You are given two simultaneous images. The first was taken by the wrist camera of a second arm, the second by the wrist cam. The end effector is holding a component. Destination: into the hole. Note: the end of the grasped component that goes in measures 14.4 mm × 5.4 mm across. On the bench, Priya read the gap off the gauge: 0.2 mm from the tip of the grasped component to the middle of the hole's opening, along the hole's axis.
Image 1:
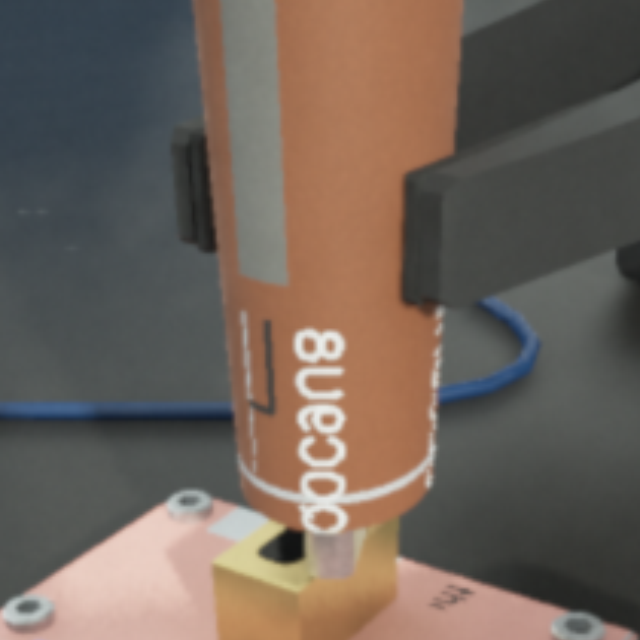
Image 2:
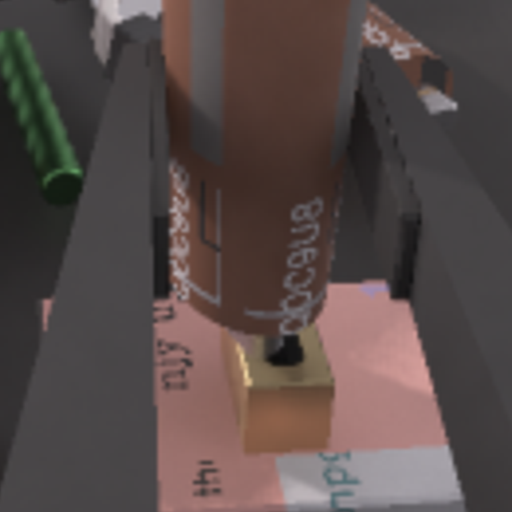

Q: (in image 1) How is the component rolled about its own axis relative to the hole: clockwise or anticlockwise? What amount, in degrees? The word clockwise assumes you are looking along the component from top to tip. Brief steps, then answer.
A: Across its tip, its midline runs from [315, 545] to [360, 548]
Matched to the hole, that would run from [319, 540] to [357, 553]
So it's rolled about 24° anticlockwise
Answer: 24° anticlockwise

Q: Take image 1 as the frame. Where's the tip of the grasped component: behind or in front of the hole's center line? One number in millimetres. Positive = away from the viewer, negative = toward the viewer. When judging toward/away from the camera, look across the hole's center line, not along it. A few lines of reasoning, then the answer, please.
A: Image 1: tip at [338, 546], hole at [307, 533]
Image 2: tip at [241, 324], hole at [276, 327]
Let g be the gap along the axis, d the offset away from image 1's camera, and s the offset to the right in image 1
s ≈ 3.5 mm
In image 1 it looks -1.7 mm out along the axis: 0.87 g + 0.5 d - 0.01 s = -1.7
In image 2 it looks -0.1 mm out along the axis: 0.74 g - 0.44 d - 0.51 s = -0.1
Solving: g = 0.1 mm, d = -3.6 mm
Answer: -3.6

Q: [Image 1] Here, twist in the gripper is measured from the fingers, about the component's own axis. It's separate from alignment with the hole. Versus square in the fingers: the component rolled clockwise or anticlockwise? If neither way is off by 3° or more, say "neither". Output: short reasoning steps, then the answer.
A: Across its tip, its midline runs from [315, 545] to [360, 548]
Square in the fingers, that would run from [320, 540] to [356, 554]
So it's rolled about 29° anticlockwise
Answer: anticlockwise

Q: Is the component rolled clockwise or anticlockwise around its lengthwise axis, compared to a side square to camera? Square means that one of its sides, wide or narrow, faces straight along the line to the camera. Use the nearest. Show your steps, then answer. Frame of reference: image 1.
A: Across its tip, its midline runs from [315, 545] to [360, 548]
Square to the camera, that would run from [315, 547] to [361, 546]
So it's rolled about 10° clockwise
Answer: clockwise
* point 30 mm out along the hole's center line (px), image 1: [299, 279]
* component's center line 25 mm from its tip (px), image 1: [334, 336]
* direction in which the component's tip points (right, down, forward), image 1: [0.04, 0.82, 0.58]
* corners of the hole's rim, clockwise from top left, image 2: [247, 293], [285, 291], [307, 365], [266, 367]
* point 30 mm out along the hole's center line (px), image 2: [289, 153]
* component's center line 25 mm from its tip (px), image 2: [250, 180]
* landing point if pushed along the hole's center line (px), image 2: [241, 325]
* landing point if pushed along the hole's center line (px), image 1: [338, 548]

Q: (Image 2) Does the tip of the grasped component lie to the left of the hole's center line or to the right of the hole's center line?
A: left

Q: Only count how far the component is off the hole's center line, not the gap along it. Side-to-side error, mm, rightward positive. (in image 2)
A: -5.0 mm
